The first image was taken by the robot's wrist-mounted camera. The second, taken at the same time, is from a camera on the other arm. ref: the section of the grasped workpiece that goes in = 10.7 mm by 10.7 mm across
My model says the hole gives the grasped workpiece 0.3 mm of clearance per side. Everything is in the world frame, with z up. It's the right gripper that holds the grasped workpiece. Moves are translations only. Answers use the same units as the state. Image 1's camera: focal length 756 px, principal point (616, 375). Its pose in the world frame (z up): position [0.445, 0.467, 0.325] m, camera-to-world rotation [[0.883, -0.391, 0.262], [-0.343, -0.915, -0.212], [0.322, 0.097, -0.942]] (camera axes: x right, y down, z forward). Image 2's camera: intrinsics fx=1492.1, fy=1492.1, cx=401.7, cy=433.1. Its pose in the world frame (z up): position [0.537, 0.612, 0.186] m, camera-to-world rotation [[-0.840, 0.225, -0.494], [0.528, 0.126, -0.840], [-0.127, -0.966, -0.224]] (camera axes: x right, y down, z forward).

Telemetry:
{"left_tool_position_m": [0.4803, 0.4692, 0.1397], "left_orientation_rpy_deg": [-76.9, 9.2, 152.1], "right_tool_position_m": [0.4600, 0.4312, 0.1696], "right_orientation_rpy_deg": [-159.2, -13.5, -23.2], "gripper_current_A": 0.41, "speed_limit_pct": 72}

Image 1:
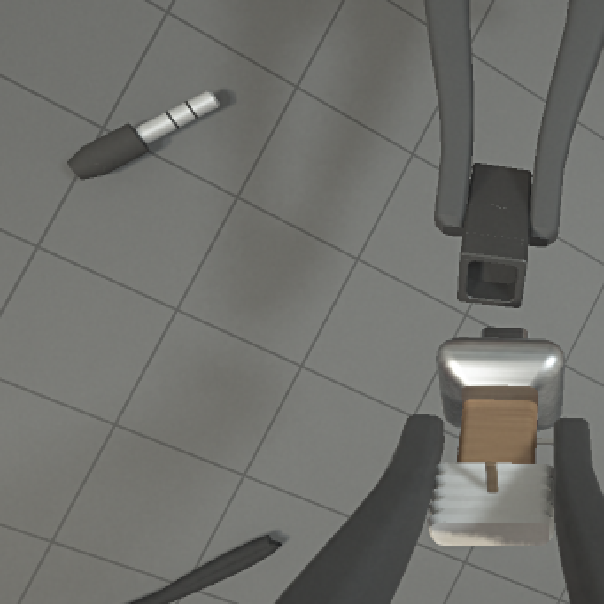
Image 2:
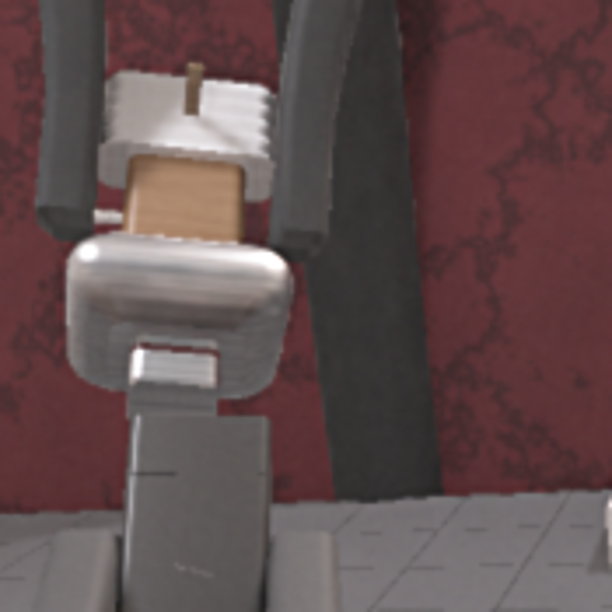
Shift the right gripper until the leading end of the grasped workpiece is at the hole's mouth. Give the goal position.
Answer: [0.4627, 0.4451, 0.1669]
